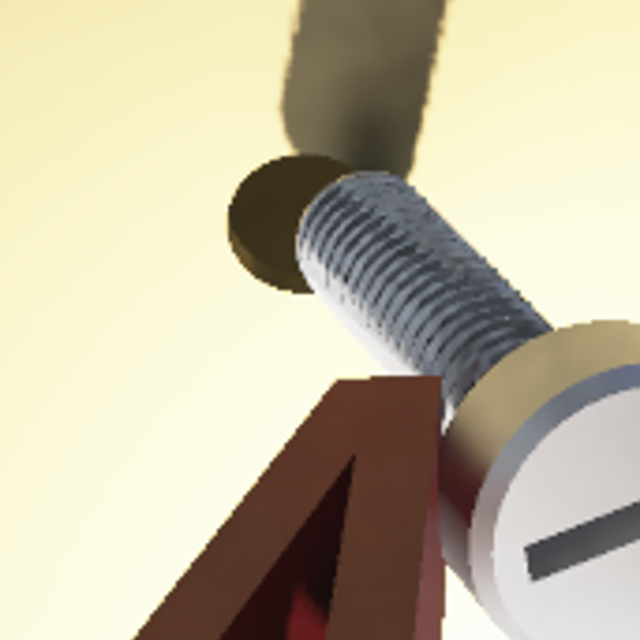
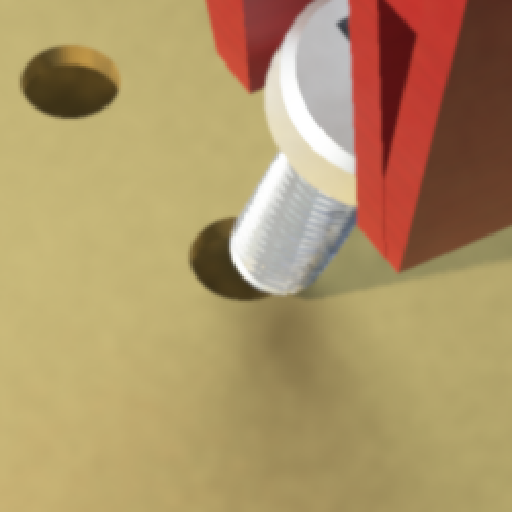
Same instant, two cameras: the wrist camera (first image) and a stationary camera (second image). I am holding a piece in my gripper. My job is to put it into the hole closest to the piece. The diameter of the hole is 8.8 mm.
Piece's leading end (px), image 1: [359, 233]
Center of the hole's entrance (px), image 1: [303, 224]
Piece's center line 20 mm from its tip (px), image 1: [505, 389]
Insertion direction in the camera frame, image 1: [-0.02, -0.31, 0.95]
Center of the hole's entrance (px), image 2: [243, 258]
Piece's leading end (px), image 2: [277, 249]
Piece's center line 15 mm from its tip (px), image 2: [323, 179]
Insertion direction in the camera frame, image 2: [0.02, 0.72, 0.70]
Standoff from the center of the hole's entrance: 4 mm
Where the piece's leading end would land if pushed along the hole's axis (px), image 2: [275, 280]
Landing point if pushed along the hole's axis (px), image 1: [359, 203]
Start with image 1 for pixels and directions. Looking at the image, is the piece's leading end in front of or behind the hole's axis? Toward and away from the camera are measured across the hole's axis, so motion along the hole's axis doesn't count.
In front
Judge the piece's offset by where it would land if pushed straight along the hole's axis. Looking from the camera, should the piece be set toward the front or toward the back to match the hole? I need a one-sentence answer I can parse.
It should be set toward the back.
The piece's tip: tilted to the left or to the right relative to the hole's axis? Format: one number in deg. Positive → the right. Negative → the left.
-21
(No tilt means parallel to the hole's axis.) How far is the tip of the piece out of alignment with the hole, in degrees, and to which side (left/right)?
21 degrees, left
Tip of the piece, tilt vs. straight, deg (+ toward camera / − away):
-2°
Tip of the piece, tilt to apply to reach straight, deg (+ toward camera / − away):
2°
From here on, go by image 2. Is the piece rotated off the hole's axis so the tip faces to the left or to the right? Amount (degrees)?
12 degrees left
